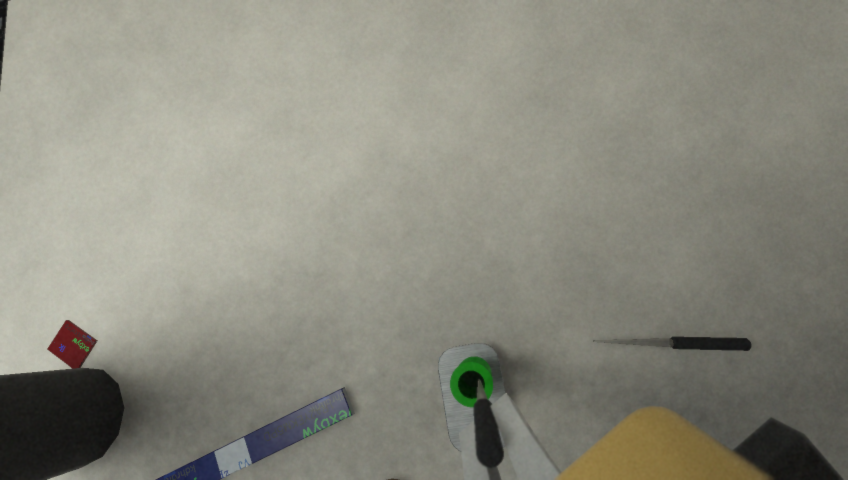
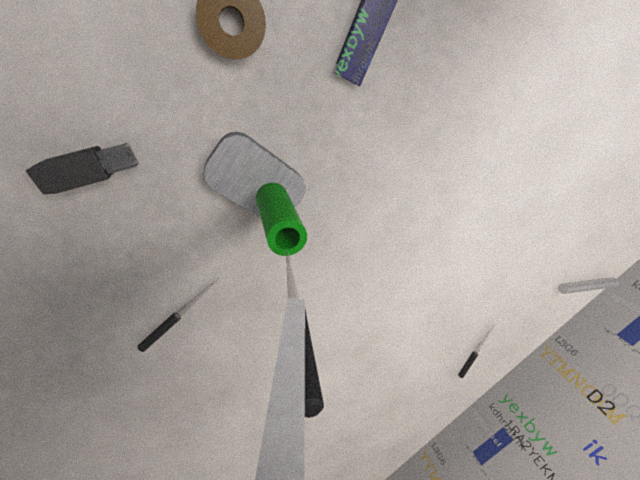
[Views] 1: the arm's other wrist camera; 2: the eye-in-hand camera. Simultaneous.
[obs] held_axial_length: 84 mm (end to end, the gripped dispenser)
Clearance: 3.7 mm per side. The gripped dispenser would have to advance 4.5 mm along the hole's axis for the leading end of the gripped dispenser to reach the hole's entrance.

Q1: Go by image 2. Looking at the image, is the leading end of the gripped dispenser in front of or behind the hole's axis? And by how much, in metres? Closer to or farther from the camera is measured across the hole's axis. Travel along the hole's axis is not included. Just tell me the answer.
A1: 0.004 m behind
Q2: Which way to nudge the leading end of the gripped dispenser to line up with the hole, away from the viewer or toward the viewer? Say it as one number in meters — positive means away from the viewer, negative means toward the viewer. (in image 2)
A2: -0.004
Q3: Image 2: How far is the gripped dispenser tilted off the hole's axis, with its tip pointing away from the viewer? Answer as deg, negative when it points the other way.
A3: 4
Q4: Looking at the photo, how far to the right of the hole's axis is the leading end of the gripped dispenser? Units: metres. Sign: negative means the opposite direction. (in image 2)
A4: -0.002
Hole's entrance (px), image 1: [471, 384]
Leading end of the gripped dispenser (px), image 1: [479, 380]
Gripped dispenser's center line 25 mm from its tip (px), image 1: [481, 394]
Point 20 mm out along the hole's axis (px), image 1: [469, 390]
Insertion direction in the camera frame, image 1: [0.15, 0.23, 0.96]
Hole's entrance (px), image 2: [287, 238]
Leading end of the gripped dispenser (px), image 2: [286, 251]
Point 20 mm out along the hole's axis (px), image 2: [296, 260]
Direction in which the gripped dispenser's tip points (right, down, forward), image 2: [-0.17, -0.45, 0.88]
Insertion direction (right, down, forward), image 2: [-0.27, -0.49, 0.83]
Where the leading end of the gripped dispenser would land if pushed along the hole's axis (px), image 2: [285, 246]
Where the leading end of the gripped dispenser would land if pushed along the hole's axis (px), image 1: [479, 379]
